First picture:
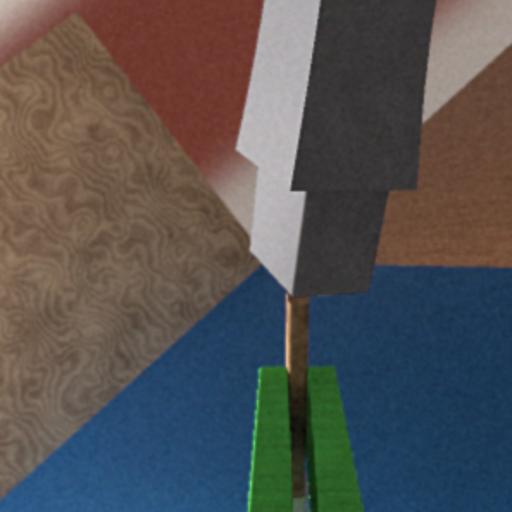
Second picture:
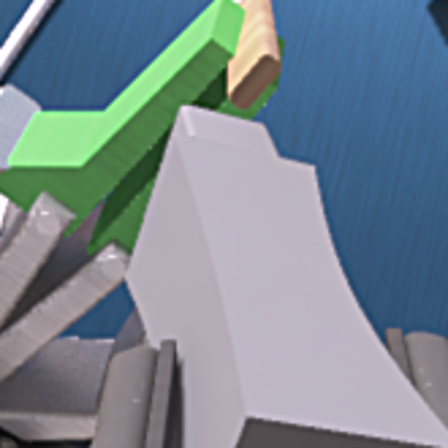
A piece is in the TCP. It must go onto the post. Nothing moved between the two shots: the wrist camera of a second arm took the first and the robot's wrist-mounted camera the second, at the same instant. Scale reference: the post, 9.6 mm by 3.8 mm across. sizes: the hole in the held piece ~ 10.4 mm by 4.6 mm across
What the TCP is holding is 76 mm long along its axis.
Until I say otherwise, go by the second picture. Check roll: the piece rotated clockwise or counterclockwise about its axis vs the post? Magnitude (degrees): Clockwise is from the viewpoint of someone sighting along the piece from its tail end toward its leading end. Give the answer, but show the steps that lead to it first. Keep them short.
Across its leading end, its midline runs from [161, 162] to [247, 182]
Matched to the post, that would run from [169, 148] to [239, 195]
So it's rolled about 21° counterclockwise
So: counterclockwise, 21°
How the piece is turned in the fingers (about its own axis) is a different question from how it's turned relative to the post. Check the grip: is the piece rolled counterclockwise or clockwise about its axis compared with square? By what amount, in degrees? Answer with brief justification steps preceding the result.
Across its leading end, its midline runs from [161, 162] to [247, 182]
Square in the fingers, that would run from [159, 177] to [249, 167]
So it's rolled about 21° clockwise
So: clockwise, 21°
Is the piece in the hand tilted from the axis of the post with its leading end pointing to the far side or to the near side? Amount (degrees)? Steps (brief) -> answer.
Leading end at [205, 172]
50 mm back along its center line: [263, 366]
If it were straight, that would be at [197, 360]
The difference has a component of 11.8 px to the far side
At about 8.47 px/mm, that's 11.8 / 8.47 = 1.4 mm
Its tail end leans asin(1.4 / 50) = 2° that way, so its leading end points to the near side
So: near side, 2°
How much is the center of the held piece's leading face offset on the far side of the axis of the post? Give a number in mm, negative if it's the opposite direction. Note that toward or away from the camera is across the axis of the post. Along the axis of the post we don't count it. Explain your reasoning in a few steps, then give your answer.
The second picture: leading end at [205, 172], post at [255, 82]
The first picture: leading end at [306, 270], post at [297, 291]
Let g be the gap along the axis, d the offset away from the second picture's camera, and s the offset to the right in the second picture
s ≈ -7.6 mm
In the second picture it looks 12.4 mm out along the axis: 0.31 g + 0.95 d + 0.07 s = 12.4
In the first picture it looks 3.2 mm out along the axis: 0.88 g - 0.35 d + 0.32 s = 3.2
Solving: g = 10.5 mm, d = 10.2 mm
So: 10.2
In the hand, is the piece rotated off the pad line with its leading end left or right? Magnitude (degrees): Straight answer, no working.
left, 9°
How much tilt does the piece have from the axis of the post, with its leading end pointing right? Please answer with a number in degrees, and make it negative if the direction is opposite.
-8
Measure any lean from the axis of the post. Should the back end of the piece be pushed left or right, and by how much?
Left, 8°
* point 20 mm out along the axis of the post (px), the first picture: [299, 184]
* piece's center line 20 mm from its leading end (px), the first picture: [325, 141]
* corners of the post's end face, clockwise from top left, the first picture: [286, 279], [306, 279], [310, 304], [288, 304]
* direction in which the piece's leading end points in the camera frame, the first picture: [-0.11, 0.88, 0.46]
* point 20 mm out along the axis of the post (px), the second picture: [259, 127]
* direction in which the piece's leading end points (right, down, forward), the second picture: [-0.25, -0.35, 0.90]
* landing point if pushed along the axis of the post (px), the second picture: [206, 146]
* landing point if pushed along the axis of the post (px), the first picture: [305, 327]
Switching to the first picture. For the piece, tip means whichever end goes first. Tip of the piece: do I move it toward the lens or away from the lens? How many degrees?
Away from the lens, 4°
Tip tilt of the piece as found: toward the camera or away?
As found, the tip is tilted 4° toward the camera.
